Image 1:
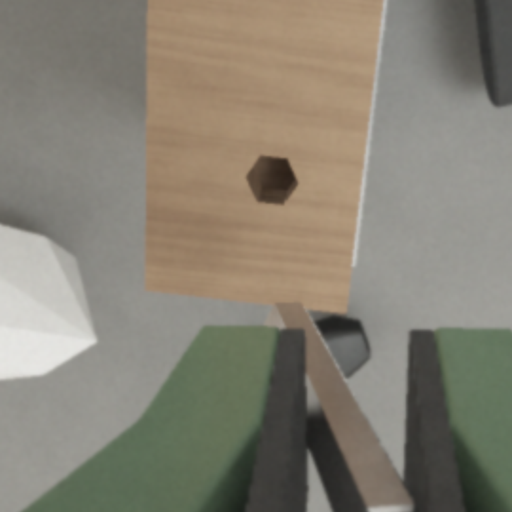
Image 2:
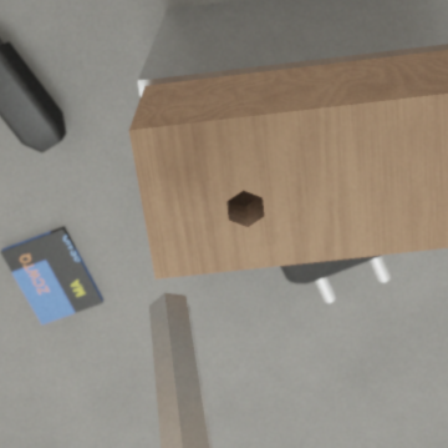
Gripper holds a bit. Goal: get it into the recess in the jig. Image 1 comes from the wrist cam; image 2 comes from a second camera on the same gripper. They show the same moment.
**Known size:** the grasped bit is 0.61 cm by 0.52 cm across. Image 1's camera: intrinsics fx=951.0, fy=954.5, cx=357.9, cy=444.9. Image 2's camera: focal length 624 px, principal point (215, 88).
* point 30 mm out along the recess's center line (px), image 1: (247, 256)
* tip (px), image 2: (169, 306)
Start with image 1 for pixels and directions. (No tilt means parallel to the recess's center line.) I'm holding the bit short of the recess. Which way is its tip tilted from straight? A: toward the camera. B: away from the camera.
B
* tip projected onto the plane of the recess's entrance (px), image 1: (296, 273)
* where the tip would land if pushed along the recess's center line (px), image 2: (177, 239)
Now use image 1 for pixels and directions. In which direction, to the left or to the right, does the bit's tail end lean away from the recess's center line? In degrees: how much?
9° right
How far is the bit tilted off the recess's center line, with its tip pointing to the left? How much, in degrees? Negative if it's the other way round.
9
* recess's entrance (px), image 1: (272, 180)
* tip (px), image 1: (288, 323)
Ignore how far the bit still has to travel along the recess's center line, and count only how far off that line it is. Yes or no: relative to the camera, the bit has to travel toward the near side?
Yes
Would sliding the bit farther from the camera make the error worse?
Yes
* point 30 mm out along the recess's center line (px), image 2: (257, 334)
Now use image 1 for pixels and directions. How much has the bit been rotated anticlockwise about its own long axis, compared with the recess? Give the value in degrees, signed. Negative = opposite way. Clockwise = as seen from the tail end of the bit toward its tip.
6
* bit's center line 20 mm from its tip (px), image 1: (313, 377)
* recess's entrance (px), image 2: (245, 209)
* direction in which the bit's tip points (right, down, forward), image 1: [-0.19, -0.38, 0.91]
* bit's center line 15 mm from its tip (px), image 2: (181, 402)
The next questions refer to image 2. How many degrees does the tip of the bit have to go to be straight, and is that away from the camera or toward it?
9°, away from the camera
